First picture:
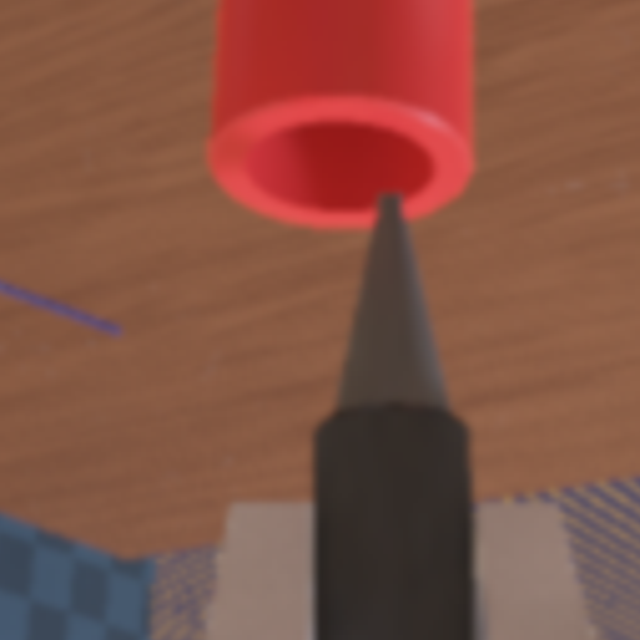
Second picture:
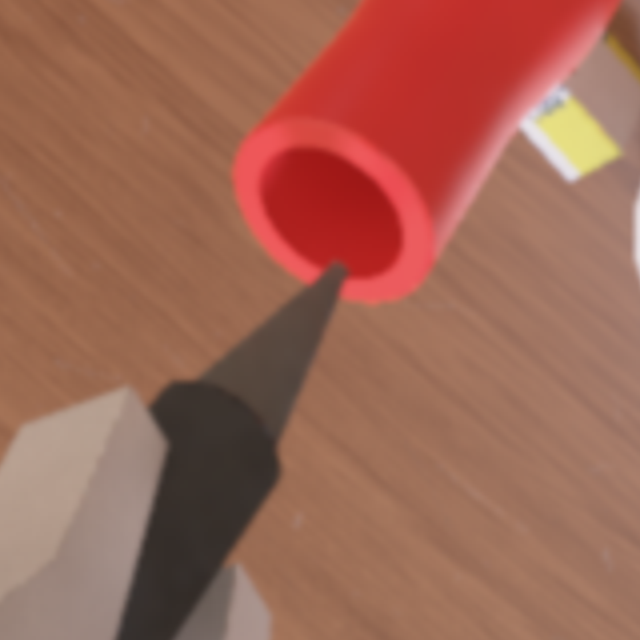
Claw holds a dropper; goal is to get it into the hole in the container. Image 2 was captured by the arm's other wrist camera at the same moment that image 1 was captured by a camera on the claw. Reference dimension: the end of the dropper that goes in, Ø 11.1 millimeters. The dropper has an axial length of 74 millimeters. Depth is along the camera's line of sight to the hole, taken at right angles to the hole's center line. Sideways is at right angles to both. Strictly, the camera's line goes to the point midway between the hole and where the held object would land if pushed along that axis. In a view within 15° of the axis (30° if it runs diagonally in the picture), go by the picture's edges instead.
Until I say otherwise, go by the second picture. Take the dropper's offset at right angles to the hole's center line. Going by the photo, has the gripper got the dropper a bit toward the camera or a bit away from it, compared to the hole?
A bit away from the camera, 2 mm.

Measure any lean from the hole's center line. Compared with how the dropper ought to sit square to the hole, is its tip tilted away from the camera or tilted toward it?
Toward it

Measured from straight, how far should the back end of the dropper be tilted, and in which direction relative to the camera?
4°, toward the camera

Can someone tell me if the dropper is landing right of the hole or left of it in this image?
It's landing right of it.
